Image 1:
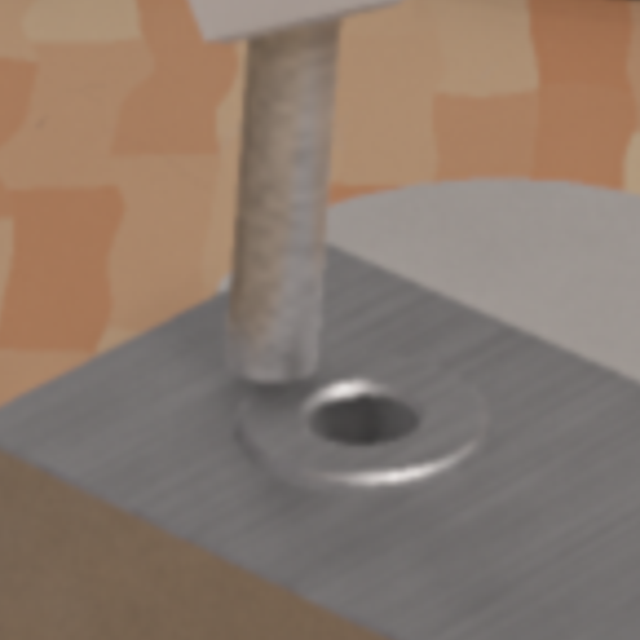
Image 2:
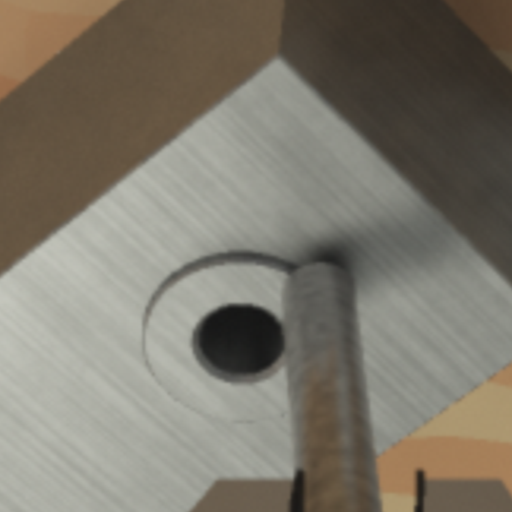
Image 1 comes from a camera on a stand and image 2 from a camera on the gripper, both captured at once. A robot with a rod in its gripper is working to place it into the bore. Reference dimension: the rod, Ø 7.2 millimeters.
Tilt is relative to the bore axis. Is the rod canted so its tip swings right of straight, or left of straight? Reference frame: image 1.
Left

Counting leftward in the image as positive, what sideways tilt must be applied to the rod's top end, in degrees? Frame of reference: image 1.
4.3°

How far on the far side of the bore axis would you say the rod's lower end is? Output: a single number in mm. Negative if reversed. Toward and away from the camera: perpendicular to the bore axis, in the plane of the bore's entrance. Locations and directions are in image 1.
+7.0
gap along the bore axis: 0.6 mm
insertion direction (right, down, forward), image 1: [-0.01, 0.90, 0.43]
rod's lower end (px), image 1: (270, 363)
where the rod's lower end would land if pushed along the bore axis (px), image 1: (270, 370)
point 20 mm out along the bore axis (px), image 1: (361, 186)
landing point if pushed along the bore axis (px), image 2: (318, 288)
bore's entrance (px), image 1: (362, 413)
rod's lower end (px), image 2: (318, 292)
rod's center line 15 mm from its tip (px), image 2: (328, 402)
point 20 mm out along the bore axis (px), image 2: (225, 484)
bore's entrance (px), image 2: (241, 344)

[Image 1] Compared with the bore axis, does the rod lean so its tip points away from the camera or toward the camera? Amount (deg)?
5.8° toward

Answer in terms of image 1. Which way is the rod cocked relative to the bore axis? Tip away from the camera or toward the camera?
toward
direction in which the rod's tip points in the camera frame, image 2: [-0.12, -0.49, 0.87]
